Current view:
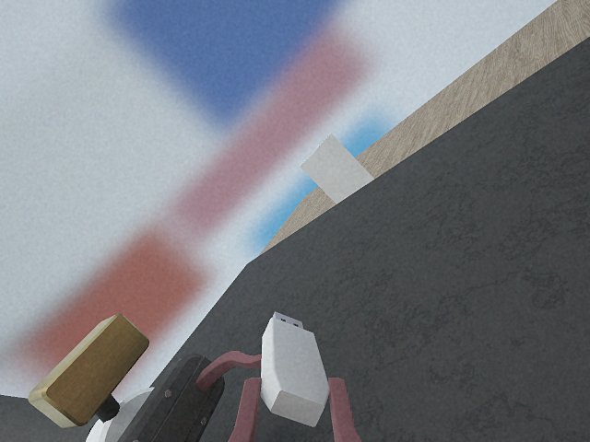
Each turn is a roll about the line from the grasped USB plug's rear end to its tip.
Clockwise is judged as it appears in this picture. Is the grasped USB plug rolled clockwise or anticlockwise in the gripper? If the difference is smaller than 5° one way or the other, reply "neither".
Clockwise
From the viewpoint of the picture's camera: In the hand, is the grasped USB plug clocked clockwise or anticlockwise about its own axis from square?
Clockwise
